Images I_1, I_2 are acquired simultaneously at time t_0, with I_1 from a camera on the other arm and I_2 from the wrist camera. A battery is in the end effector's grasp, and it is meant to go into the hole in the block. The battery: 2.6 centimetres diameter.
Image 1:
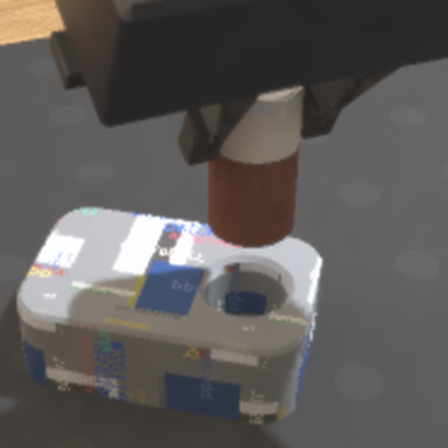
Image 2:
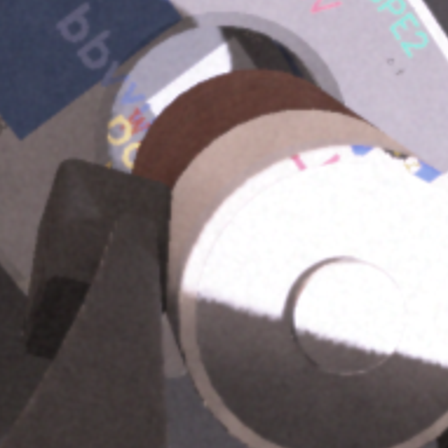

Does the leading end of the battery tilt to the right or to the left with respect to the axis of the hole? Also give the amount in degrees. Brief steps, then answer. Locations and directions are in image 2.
Leading end at (252, 192)
50 mm back along its center line: (346, 314)
If it were straight, that would be at (352, 316)
The difference has a component of 5.6 px to the left
At about 12.76 px/mm, that's 5.6 / 12.76 = 0.4 mm
Its rear end leans asin(0.4 / 50) = 0° that way
=> 0°
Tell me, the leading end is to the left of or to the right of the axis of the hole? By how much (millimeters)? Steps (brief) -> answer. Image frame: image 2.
Leading end at (252, 192), hole at (223, 141)
Gap along the axis ≈ 25.6 mm
Pushed straight in, it lands at (220, 151)
Its miss has a component of 3.8 px to the left
Scale that way ≈ 8.28 px/mm
Offset = 3.8 / 8.28 = 0.5 mm
=> left, 0.5 mm
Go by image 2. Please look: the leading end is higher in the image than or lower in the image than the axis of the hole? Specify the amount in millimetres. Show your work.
Leading end at (252, 192), hole at (223, 141)
Gap along the axis ≈ 25.6 mm
Pushed straight in, it lands at (220, 151)
Its miss has a component of 9.7 px toward the bottom of the picture
Scale that way ≈ 8.28 px/mm
Offset = 9.7 / 8.28 = 1.2 mm
=> lower, 1.2 mm
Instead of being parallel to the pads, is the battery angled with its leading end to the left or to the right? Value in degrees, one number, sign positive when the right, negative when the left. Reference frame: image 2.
0
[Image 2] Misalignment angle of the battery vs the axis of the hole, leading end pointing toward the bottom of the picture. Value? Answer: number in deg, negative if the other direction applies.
0
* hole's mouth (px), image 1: (246, 284)
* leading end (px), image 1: (251, 222)
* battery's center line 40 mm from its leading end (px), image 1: (255, 109)
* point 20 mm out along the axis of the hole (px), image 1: (248, 234)
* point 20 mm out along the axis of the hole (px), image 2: (249, 171)
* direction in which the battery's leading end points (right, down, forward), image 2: [-0.19, -0.27, 0.94]
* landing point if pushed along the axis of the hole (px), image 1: (247, 287)
